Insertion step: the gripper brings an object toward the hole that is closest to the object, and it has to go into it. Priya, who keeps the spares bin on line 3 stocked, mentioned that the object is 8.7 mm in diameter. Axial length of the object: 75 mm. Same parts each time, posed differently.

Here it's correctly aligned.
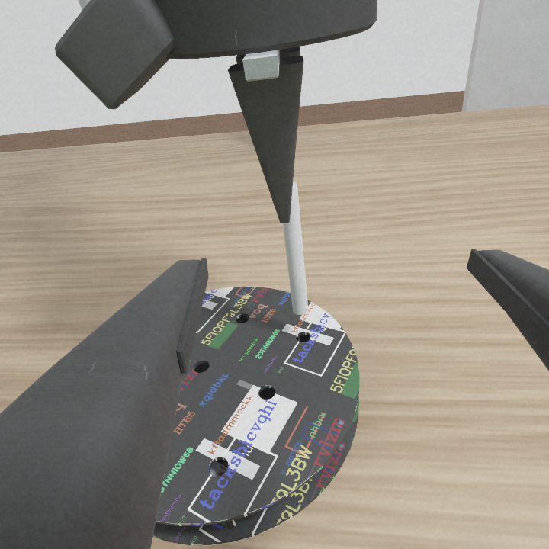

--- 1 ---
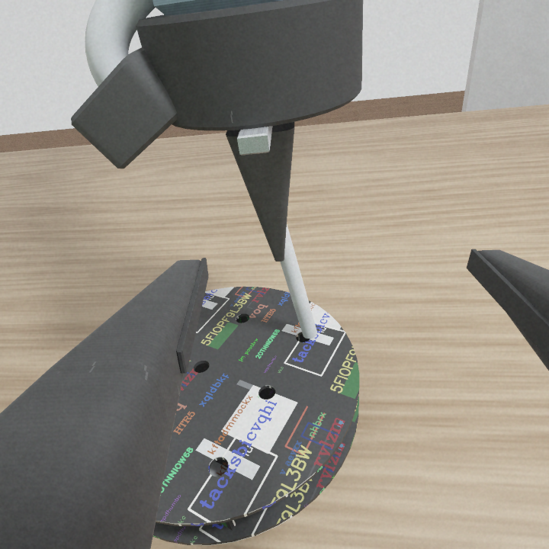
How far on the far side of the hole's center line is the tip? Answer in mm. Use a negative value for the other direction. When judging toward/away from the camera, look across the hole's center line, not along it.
1
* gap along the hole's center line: 2 mm

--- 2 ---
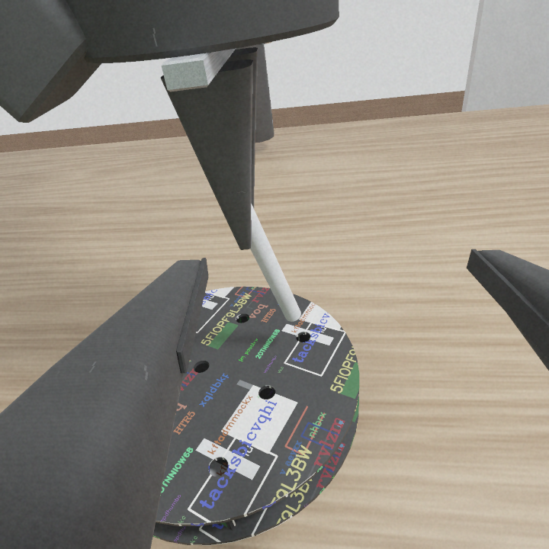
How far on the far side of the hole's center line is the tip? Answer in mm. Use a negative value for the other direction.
-11
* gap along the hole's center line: 28 mm

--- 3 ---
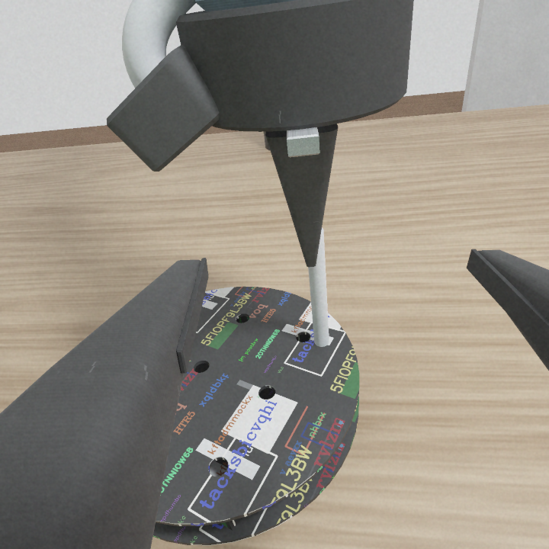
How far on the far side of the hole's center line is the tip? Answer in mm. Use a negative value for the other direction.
-5
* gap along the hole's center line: 0 mm

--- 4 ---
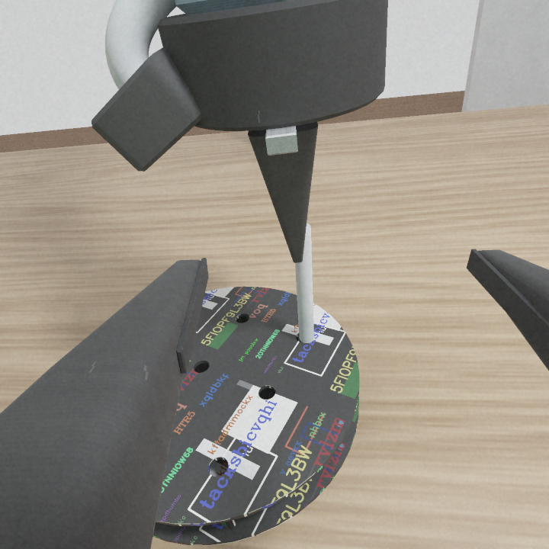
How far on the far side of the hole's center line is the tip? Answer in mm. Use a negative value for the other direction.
-1
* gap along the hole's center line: 0 mm

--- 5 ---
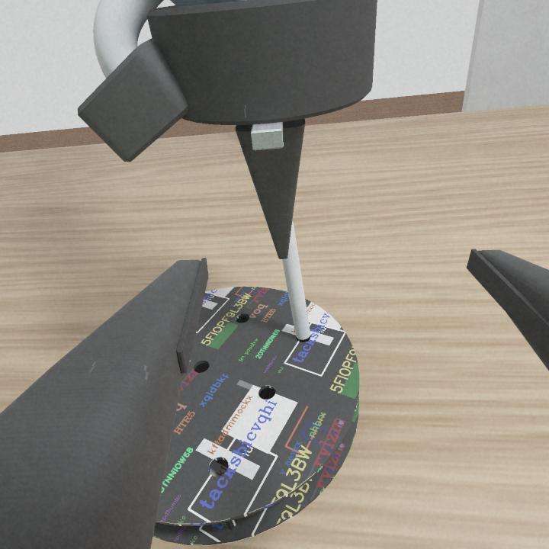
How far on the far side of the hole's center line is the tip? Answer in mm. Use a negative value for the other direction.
0
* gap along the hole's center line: 2 mm

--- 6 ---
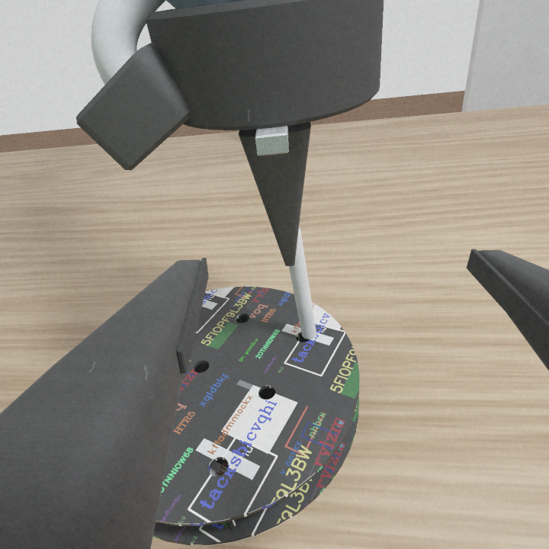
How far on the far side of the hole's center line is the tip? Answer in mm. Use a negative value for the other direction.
0
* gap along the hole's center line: 2 mm

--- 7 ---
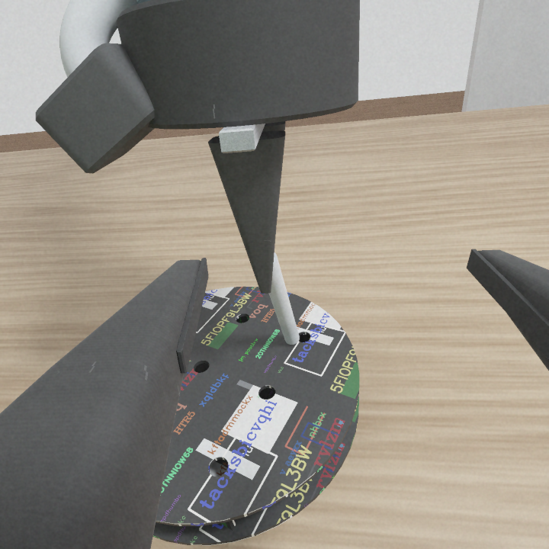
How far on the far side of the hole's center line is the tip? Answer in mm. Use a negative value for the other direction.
-3
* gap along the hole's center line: 3 mm
